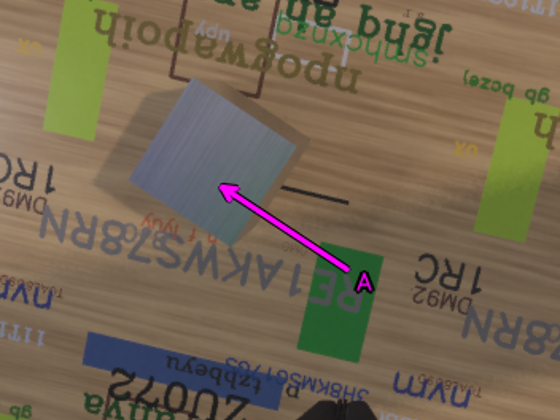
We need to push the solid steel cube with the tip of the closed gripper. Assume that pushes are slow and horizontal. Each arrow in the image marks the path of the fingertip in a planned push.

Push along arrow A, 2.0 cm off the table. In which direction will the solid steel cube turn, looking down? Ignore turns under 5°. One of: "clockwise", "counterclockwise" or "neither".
clockwise
